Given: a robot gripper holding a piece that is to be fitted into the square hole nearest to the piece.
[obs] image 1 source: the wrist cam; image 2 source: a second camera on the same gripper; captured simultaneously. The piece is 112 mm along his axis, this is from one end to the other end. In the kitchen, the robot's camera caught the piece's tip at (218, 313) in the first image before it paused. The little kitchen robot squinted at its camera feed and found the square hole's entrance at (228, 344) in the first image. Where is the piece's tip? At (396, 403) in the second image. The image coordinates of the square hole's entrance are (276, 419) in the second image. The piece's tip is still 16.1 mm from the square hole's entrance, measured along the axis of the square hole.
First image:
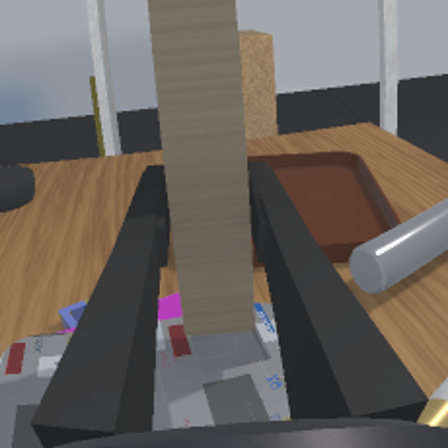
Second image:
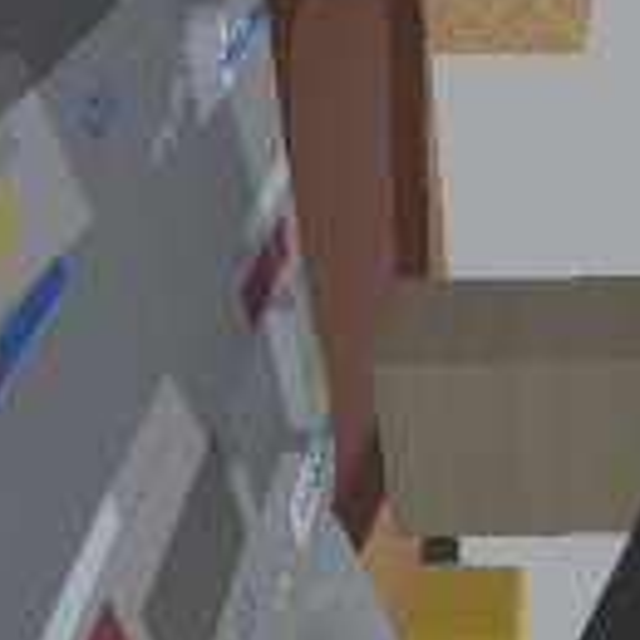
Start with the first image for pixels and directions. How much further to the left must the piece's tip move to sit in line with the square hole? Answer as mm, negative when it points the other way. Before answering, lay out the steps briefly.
Leading end at (218, 313), square hole at (228, 344)
Gap along the axis ≈ 16.1 mm
Pushed straight in, it lands at (220, 344)
Its miss has a component of 8.0 px to the left
Scale that way ≈ 2.68 px/mm
Offset = 8.0 / 2.68 = 3.0 mm
So: -3.0
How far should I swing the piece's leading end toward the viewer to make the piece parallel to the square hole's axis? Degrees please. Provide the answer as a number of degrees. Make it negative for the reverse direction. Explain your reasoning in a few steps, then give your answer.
If it were straight, the piece would be seen about 50° from end-on
It's seen about 53° from end-on
Its rear end leans 53 - 50 = 3° away from the viewer, so its leading end points toward the viewer
So: -3
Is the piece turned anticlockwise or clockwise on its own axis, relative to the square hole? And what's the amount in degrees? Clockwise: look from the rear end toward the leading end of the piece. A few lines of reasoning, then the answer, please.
Across its leading end, its midline runs from (185, 316) to (251, 310)
Matched to the square hole, that would run from (186, 319) to (250, 306)
So it's rolled about 11° clockwise
So: Clockwise, 11°
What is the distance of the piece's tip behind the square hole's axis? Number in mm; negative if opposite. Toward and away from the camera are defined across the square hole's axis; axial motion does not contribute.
0.0
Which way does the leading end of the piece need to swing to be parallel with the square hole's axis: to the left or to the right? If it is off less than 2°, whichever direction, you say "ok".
ok
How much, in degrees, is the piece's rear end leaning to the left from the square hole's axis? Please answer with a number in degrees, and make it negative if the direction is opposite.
0
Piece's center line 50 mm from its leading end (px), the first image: (207, 185)
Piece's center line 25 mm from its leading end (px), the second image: (597, 401)
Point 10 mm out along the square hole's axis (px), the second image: (351, 423)
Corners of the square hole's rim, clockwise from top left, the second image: (283, 280), (314, 428), (274, 561), (227, 408)
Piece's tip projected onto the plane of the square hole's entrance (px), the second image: (273, 399)
